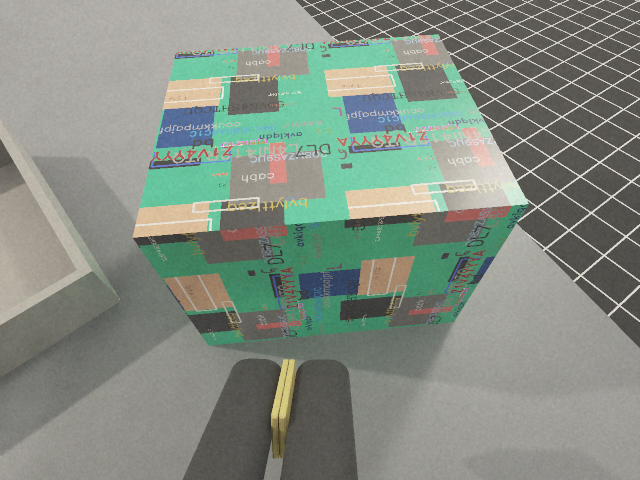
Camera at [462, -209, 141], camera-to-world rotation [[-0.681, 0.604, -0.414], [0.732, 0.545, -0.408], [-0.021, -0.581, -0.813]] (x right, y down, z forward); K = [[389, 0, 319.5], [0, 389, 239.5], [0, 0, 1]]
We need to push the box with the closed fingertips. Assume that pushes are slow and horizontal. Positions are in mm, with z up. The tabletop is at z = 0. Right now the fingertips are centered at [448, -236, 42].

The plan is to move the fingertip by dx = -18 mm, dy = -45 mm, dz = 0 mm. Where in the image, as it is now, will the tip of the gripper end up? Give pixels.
[231, 234]

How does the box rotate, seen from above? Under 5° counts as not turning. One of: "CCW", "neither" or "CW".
CW

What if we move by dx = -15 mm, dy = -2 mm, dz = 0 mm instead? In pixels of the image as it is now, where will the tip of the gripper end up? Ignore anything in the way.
[324, 328]

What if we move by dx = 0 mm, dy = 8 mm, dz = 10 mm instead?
[312, 389]

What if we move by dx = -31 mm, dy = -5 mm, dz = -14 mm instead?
[352, 306]
